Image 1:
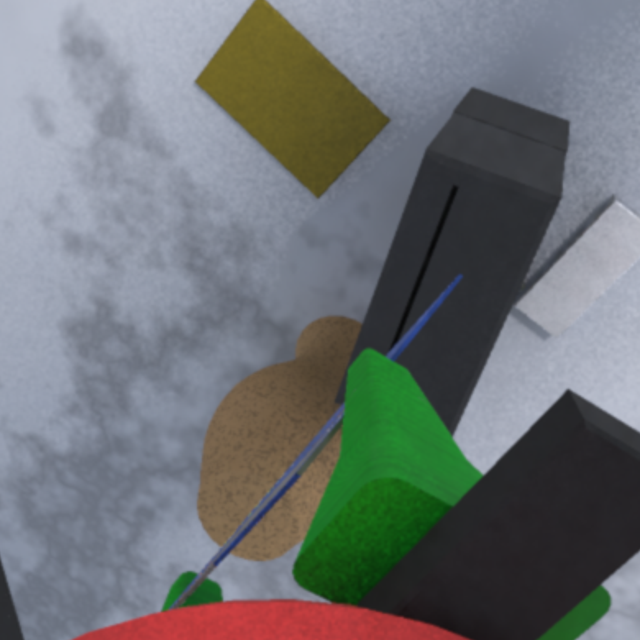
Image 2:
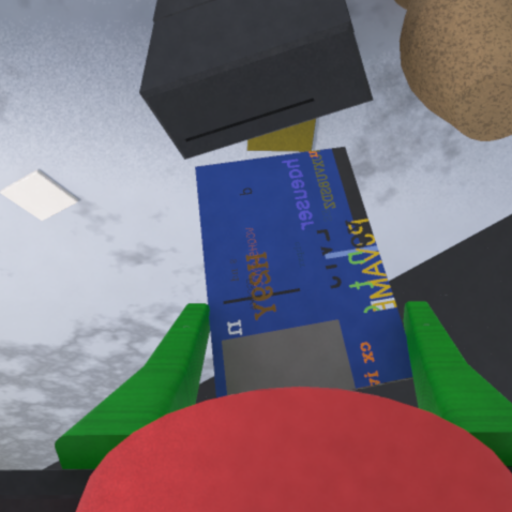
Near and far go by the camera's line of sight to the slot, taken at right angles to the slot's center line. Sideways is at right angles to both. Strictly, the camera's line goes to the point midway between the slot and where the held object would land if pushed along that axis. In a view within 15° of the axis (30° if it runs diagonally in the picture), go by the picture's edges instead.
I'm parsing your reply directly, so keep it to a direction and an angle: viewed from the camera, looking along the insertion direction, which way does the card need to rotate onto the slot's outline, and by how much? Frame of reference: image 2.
counterclockwise 17.9°
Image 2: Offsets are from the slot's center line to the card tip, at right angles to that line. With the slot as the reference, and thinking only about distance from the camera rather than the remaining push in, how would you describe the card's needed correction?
Further from the camera
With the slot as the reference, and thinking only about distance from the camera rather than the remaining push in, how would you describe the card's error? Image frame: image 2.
Closer to the camera than the target
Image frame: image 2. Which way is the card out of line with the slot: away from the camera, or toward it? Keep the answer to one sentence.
It is out of line toward the camera.
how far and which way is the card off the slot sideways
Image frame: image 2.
8.0 mm right
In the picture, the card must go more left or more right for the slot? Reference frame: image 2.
More left
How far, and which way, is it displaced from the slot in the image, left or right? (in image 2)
8.0 mm right
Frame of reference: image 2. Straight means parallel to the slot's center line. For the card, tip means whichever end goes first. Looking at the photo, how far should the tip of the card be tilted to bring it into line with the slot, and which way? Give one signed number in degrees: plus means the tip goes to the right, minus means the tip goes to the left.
6.0°
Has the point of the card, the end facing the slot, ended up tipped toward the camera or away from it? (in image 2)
Toward the camera
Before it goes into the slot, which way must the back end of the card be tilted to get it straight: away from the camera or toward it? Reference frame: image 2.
The back end must be tilted 6.3° toward the camera.
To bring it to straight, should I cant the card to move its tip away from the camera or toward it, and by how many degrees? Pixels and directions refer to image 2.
Tip away from the camera, 6.3°
